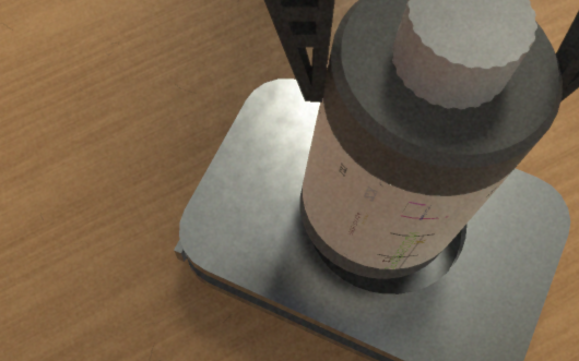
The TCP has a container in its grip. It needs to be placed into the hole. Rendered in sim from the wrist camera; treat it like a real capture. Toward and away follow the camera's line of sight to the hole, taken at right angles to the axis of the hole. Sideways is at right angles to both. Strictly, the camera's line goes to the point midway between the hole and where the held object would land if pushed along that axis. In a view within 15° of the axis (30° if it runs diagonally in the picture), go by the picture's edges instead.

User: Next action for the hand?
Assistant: Swing the container's top 3.3° towards the camera, pivoting on its leading end. Move the container 5 mm right. Then slide it straight in.

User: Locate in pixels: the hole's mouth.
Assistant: (387, 218)

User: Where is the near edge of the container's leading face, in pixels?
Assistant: (346, 267)

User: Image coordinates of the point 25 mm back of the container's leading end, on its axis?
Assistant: (395, 169)

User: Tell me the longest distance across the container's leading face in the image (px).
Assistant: 143

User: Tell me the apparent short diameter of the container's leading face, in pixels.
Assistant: 124

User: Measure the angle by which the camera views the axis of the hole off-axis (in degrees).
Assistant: 28.9

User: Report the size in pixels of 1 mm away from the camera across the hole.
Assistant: 2.5

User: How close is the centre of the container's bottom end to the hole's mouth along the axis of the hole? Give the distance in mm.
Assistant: 3 mm

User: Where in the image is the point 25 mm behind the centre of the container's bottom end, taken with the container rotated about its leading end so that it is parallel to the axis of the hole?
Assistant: (392, 172)

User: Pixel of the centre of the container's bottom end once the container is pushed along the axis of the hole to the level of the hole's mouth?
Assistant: (373, 212)
